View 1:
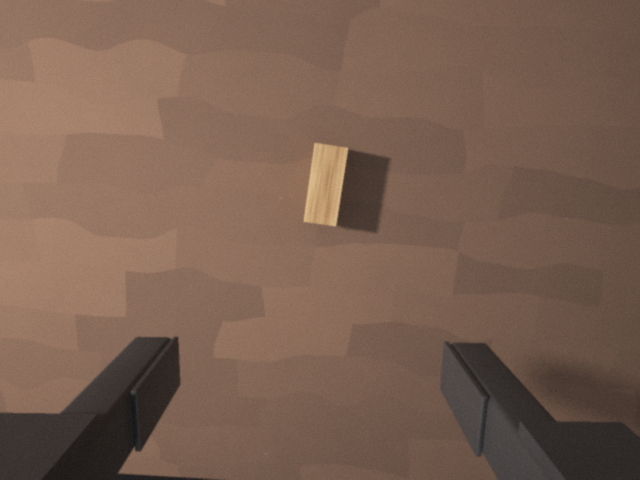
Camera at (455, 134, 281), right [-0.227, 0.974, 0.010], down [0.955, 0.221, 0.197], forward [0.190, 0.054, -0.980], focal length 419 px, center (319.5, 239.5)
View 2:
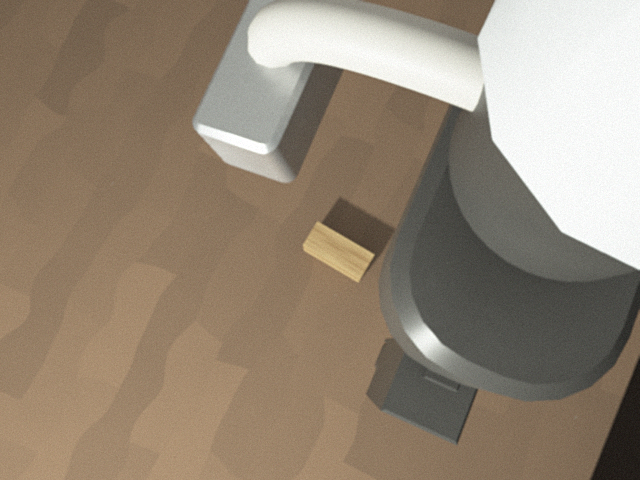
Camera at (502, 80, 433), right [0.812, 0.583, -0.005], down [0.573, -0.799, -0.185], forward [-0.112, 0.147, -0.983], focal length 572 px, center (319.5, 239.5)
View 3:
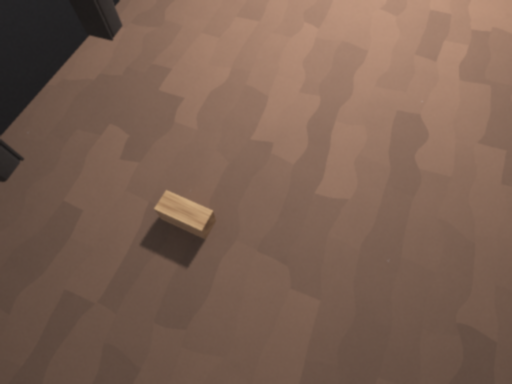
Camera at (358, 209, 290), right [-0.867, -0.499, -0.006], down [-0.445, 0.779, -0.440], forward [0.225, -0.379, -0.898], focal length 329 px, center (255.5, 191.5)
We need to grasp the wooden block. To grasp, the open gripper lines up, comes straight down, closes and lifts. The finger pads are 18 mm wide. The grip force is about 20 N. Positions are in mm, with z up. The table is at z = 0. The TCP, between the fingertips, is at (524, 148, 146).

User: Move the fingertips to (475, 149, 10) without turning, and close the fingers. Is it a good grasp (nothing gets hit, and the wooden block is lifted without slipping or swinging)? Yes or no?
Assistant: Yes

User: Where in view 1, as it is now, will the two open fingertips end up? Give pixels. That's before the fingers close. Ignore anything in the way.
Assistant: (261, 190) and (402, 193)
